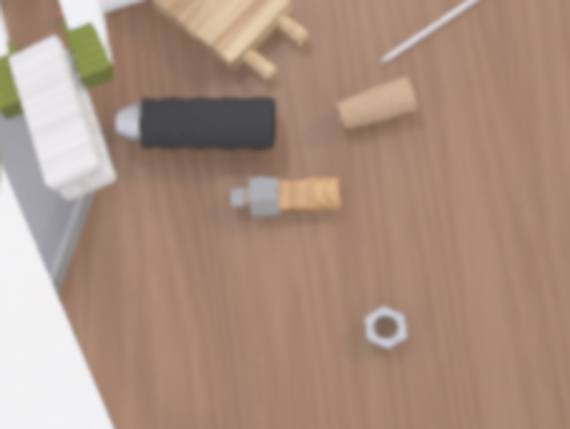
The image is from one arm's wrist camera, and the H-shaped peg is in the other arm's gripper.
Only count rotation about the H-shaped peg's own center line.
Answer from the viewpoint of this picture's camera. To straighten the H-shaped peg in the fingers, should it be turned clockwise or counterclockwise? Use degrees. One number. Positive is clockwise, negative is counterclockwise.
10

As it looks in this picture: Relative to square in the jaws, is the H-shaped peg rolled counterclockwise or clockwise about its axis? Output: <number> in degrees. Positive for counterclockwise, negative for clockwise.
10
